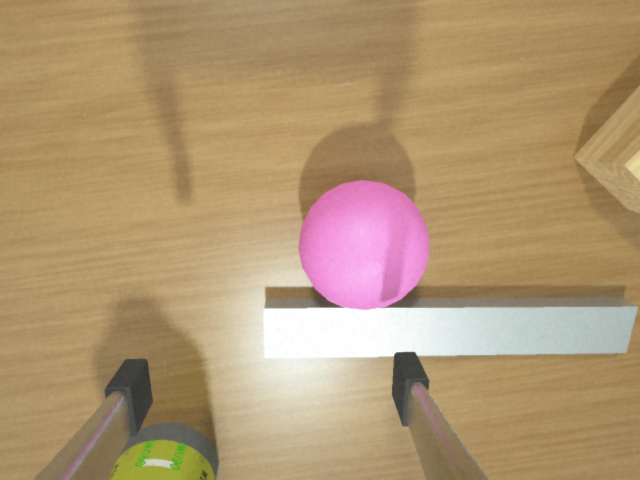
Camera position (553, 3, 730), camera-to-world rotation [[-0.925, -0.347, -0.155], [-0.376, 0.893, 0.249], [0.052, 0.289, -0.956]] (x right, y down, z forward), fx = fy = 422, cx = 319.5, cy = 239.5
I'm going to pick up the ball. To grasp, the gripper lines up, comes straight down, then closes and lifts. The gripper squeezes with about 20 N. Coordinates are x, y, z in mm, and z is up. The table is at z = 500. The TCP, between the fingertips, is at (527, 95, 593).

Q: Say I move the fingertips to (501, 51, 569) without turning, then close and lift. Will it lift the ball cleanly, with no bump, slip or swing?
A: No.

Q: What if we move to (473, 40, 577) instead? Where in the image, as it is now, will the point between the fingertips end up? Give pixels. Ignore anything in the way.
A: (451, 279)

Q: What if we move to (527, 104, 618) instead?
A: (260, 445)

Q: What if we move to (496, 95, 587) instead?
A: (348, 390)

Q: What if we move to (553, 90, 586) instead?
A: (214, 334)

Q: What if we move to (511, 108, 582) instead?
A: (300, 397)

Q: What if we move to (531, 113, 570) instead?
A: (253, 375)

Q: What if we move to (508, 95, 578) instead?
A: (318, 369)

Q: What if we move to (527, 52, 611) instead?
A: (319, 297)
